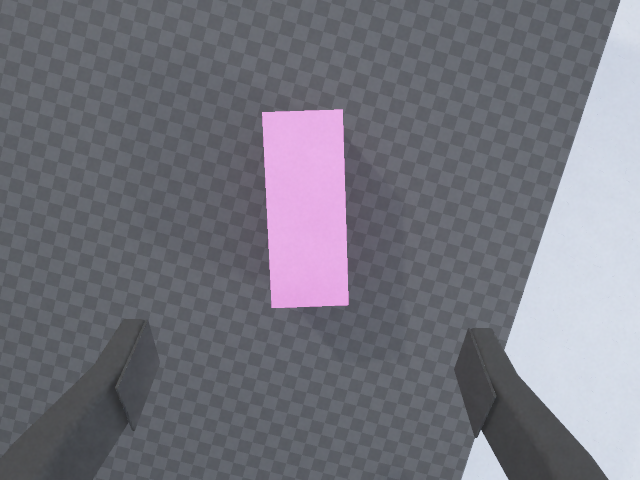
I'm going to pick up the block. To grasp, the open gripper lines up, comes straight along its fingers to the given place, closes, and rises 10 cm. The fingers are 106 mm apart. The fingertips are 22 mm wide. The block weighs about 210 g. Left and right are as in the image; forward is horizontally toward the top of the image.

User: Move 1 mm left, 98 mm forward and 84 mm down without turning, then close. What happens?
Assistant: It's held firmly, and lifts cleanly.

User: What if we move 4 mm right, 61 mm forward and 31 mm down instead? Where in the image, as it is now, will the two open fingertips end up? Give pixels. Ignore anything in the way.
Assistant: [188, 167] and [450, 176]

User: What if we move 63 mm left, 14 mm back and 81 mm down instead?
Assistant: [93, 316] and [292, 321]

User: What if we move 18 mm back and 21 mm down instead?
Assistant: [175, 368] and [441, 374]

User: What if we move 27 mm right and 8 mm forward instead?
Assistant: [232, 319] and [537, 327]

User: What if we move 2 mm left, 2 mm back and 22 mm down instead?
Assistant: [169, 328] and [435, 335]

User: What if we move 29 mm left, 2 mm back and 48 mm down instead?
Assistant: [128, 311] and [361, 317]

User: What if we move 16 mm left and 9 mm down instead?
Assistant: [120, 333] and [408, 340]

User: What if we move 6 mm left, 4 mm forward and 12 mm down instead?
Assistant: [149, 319] and [433, 327]
